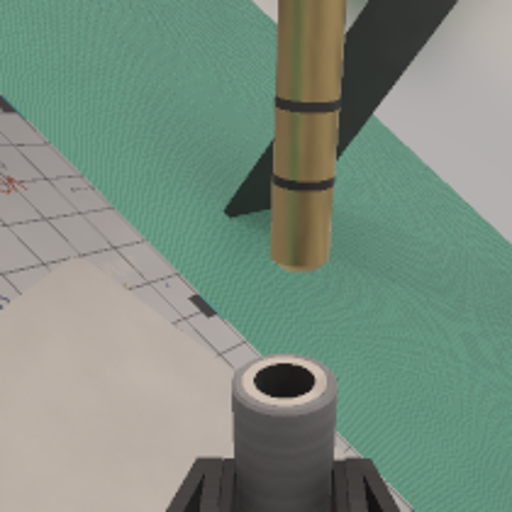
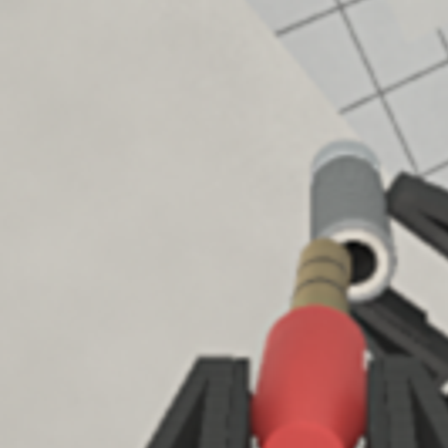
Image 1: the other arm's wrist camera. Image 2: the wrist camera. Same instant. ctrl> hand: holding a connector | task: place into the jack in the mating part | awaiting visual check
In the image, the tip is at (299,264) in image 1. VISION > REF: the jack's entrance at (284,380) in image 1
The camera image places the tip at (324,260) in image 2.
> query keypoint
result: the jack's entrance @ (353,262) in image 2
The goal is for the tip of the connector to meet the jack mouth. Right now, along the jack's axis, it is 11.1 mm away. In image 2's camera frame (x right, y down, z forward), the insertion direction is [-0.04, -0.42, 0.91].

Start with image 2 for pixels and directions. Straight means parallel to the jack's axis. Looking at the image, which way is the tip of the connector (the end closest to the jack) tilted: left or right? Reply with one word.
right
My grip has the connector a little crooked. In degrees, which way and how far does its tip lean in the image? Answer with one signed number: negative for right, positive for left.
-2°
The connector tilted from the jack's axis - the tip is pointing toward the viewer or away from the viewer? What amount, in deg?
4 deg away
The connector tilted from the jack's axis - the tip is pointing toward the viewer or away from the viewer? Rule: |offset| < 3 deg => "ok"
Away
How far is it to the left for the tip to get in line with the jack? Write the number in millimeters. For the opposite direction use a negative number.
-3.7
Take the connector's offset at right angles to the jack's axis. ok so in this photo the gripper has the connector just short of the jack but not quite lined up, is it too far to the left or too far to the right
too far to the left
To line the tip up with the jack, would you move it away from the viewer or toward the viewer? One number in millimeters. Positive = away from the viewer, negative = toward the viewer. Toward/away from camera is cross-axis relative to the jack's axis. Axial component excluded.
5.1
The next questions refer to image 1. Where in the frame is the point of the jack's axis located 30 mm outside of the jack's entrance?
(286,102)
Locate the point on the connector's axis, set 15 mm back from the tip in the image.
(306,121)
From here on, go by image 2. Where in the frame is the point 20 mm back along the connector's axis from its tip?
(318,317)
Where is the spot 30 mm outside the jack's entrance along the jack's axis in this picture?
(362,364)
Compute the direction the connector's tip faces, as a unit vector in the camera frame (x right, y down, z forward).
[0.00, -0.35, 0.94]
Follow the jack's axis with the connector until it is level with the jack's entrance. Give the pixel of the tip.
(323,229)
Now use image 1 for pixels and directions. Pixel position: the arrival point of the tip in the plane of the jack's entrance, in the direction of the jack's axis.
(297,350)
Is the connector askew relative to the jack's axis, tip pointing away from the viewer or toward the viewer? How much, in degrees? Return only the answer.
4 deg toward
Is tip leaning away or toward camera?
toward
